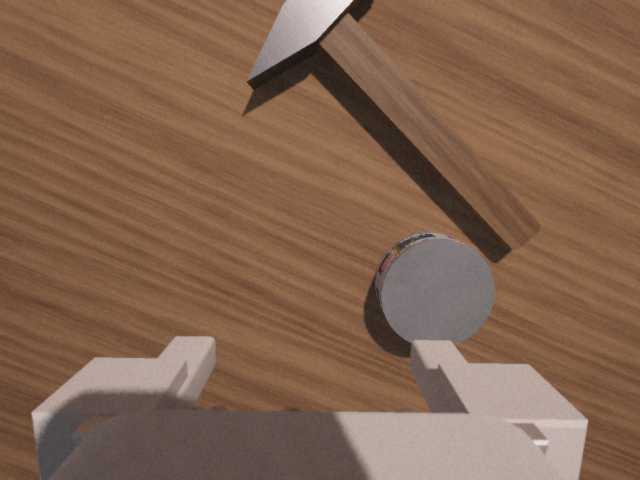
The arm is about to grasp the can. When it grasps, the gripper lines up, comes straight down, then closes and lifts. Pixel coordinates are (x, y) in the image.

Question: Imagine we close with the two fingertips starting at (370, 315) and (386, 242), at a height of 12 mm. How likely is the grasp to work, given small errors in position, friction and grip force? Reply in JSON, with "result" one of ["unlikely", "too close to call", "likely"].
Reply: {"result": "unlikely"}
